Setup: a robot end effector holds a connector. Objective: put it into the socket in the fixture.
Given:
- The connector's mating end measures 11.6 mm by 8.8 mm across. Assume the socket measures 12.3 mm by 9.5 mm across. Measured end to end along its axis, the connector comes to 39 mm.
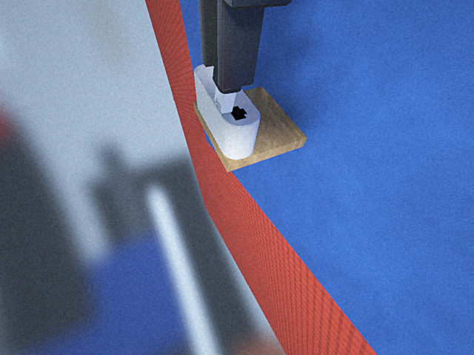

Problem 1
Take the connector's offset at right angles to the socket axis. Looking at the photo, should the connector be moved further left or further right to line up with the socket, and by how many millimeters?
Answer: Further right, 8.6 mm

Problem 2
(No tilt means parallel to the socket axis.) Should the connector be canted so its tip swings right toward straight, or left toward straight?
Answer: Right
